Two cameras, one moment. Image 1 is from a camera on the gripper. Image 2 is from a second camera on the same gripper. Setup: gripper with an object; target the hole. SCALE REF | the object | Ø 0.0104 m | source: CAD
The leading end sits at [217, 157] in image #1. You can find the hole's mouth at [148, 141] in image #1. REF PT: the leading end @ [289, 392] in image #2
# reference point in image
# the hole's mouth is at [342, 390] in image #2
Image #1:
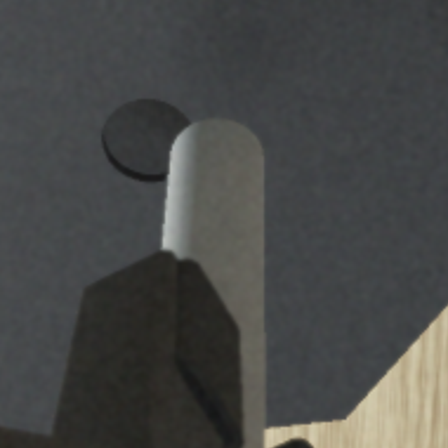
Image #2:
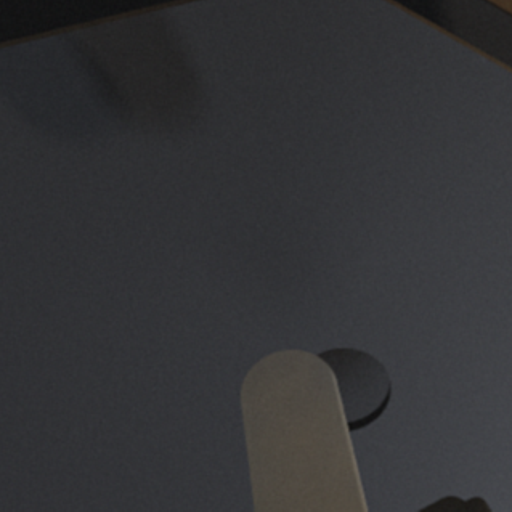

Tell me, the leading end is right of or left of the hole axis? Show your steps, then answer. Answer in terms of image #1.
Leading end at [217, 157], hole at [148, 141]
Gap along the axis ≈ 13.7 mm
Pushed straight in, it lands at [224, 99]
Its miss has a component of 67.5 px right
Scale that way ≈ 8.18 px/mm
Offset = 67.5 / 8.18 = 8.3 mm
=> Right

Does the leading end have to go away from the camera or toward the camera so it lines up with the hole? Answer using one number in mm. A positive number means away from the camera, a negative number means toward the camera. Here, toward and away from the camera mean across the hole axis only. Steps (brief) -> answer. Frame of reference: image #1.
Image #1: leading end at [217, 157], hole at [148, 141]
Image #2: leading end at [289, 392], hole at [342, 390]
Let g be the gap along the axis, d the offset away from image #1's camera, and s the offset to the right in image #1
s ≈ 8.2 mm
In image #1 it looks 0.2 mm out along the axis: 0.51 g + 0.86 d - 0.04 s = 0.2
In image #2 it looks -5.7 mm across the axis (right is positive): 0.98 d + 0.2 s = -5.7
Solving: g = 13.7 mm, d = -7.5 mm
=> 7.5

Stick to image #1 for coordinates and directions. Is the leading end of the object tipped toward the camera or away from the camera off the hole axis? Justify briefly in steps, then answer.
Leading end at [217, 157]
20 mm back along its center line: [212, 274]
If it were straight, that would be at [203, 261]
The difference has a component of 11.3 px away from the camera
At about 8.54 px/mm, that's 11.3 / 8.54 = 1.3 mm
Its tail end leans asin(1.3 / 20) = 4° that way, so its leading end points toward the camera
=> Toward

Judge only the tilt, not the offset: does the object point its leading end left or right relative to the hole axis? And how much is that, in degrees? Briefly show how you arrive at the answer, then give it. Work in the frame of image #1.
Leading end at [217, 157]
20 mm back along its center line: [212, 274]
If it were straight, that would be at [203, 261]
The difference has a component of 10.7 px right
At about 10.03 px/mm, that's 10.7 / 10.03 = 1.1 mm
Its tail end leans asin(1.1 / 20) = 3° that way, so its leading end points left
=> Left, 3°
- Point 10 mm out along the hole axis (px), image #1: [139, 184]
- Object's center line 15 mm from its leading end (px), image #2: [303, 473]
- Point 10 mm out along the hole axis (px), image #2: [347, 441]
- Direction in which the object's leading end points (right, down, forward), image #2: [-0.14, -0.32, 0.94]
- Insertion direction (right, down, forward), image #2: [-0.07, -0.36, 0.93]
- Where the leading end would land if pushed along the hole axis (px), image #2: [286, 325]

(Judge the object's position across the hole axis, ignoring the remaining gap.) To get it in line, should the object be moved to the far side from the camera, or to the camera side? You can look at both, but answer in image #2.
To the far side from the camera, 9.4 mm.

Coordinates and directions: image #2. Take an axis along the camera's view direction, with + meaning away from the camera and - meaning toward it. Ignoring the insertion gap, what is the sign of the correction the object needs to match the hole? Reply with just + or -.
+
